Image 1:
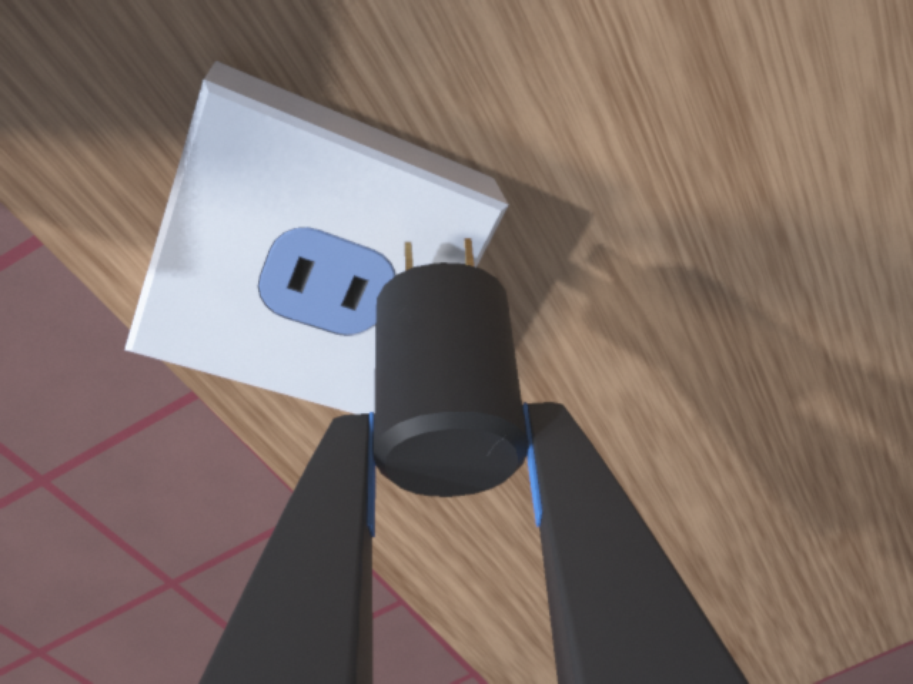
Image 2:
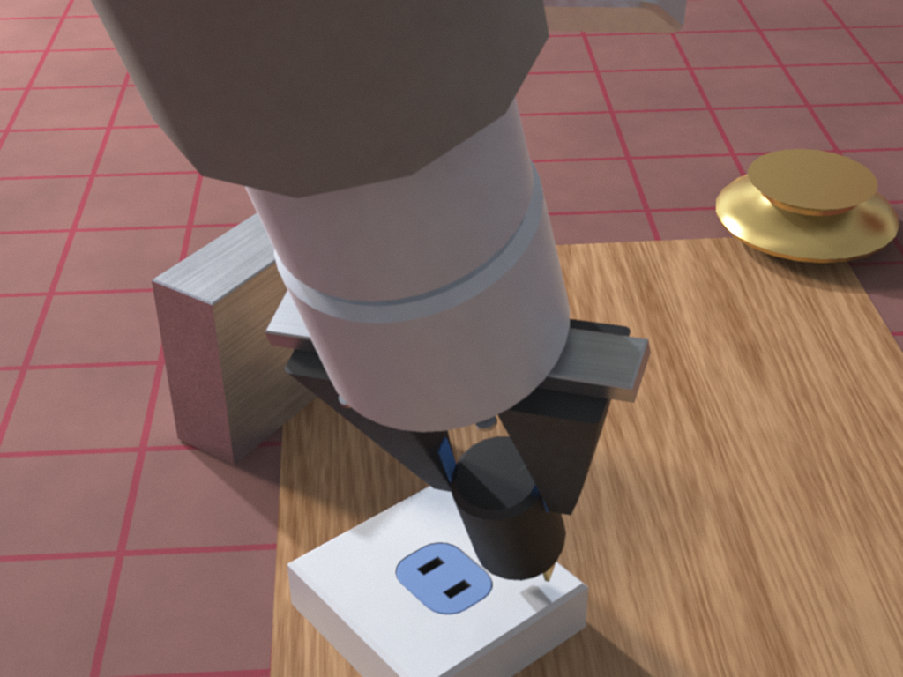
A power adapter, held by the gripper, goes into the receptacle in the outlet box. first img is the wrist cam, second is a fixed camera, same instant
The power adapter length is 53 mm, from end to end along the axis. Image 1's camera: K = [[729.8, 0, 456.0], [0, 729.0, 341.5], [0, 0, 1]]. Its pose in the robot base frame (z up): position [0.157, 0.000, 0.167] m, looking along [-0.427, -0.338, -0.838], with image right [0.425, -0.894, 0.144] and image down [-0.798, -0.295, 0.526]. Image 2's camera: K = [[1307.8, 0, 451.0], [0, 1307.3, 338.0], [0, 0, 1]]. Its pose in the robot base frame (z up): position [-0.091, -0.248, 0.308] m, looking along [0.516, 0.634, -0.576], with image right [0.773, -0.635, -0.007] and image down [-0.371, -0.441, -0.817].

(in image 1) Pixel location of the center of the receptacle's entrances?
[328, 284]
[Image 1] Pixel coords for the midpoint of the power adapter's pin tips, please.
[438, 249]
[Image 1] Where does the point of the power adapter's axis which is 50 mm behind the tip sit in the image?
[450, 451]
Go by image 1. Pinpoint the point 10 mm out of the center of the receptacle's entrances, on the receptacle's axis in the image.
[327, 305]
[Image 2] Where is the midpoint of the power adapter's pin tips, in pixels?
[530, 568]
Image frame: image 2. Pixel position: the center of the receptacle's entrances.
[443, 577]
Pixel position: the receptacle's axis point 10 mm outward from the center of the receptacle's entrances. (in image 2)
[443, 553]
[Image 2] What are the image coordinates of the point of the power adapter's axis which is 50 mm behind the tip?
[499, 478]
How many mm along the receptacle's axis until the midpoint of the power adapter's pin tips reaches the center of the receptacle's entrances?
5.4 mm
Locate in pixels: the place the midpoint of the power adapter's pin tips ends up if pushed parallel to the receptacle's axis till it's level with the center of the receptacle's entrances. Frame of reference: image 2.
[530, 581]
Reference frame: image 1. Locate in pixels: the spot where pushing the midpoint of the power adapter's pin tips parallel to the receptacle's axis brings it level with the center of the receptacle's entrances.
[435, 239]
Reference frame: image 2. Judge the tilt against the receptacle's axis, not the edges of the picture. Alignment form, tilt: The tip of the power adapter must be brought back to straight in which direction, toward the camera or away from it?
The tip must be brought back 16° toward the camera.
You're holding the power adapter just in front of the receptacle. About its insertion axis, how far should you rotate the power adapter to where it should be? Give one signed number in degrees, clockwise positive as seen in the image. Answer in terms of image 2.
+29°
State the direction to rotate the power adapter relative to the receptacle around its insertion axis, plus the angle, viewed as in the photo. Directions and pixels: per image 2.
clockwise, 29°
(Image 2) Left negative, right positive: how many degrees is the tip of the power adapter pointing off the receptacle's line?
12°
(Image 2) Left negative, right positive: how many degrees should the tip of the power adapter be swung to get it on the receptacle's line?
-12°
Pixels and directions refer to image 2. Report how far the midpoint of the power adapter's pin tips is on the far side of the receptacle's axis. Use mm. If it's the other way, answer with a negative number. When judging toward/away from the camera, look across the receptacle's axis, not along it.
-1.1
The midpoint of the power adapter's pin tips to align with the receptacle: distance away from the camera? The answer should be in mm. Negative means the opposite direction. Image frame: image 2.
+1.1
